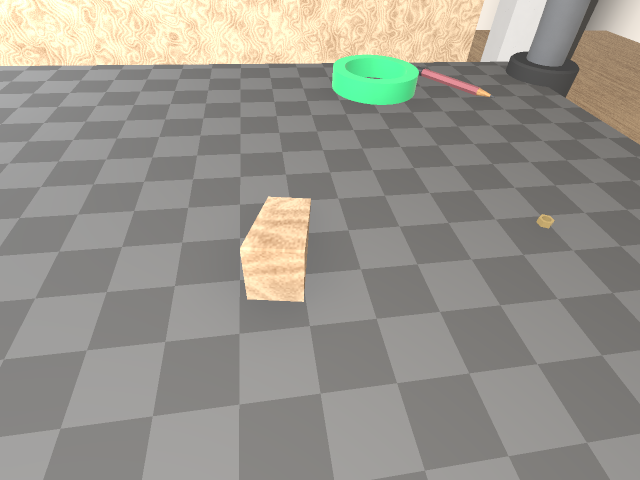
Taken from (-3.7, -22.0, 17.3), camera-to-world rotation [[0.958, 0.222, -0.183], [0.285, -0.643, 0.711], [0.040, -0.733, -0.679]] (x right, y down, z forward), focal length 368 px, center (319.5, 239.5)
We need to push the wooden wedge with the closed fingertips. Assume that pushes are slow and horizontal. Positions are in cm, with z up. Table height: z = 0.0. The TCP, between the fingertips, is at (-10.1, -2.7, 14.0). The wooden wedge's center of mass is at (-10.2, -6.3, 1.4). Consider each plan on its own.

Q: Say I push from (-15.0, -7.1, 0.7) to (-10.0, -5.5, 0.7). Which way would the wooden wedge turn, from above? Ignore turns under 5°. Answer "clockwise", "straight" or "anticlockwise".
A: clockwise

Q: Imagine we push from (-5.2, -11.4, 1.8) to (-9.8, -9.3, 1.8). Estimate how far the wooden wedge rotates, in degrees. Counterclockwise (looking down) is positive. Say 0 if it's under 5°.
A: -14

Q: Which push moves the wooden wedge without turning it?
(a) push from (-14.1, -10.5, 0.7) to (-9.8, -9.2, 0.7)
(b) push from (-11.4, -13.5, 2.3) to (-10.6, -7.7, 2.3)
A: (b)
